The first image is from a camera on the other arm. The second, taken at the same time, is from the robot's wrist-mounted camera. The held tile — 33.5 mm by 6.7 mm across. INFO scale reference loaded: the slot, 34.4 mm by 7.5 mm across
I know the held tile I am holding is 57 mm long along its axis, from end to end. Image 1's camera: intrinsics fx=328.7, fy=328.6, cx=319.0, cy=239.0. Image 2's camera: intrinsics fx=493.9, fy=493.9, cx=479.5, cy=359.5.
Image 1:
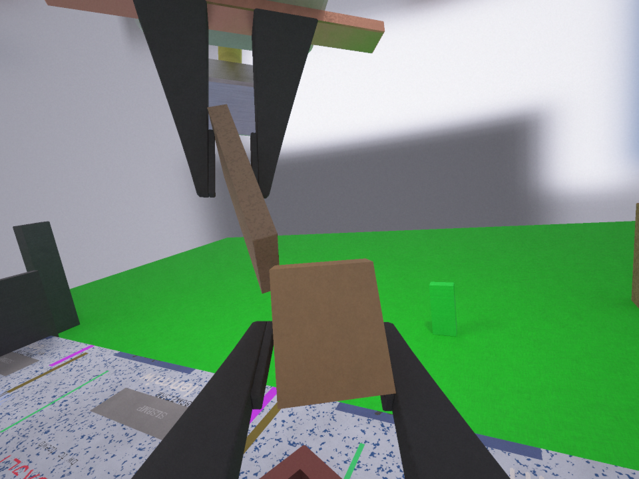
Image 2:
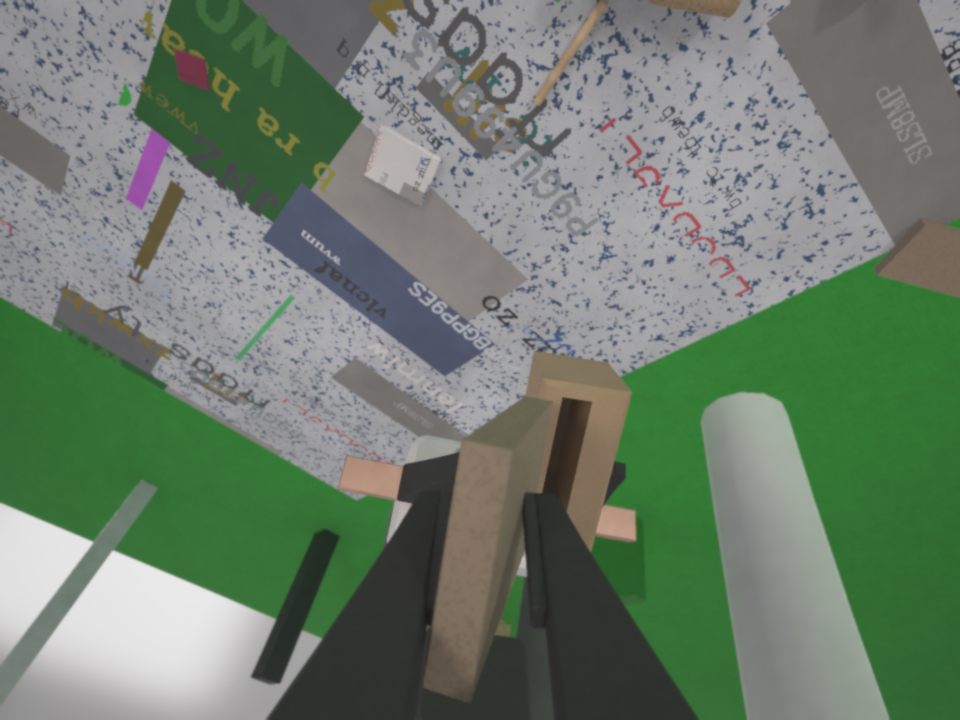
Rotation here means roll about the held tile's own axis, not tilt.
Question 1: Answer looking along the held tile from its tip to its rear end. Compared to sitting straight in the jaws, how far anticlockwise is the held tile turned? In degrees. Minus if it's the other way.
9

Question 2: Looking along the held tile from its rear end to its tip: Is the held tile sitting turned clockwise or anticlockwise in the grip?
Clockwise
